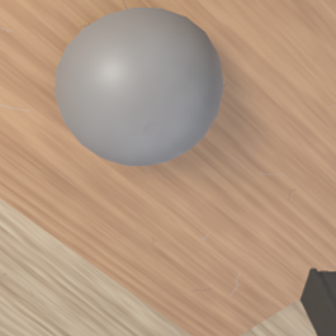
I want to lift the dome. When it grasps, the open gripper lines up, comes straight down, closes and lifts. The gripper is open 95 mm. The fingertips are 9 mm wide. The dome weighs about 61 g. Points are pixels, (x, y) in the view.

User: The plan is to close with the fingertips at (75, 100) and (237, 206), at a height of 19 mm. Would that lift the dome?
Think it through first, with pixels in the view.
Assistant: Way in: a finger hits the dome at (82, 99).
Answer: No
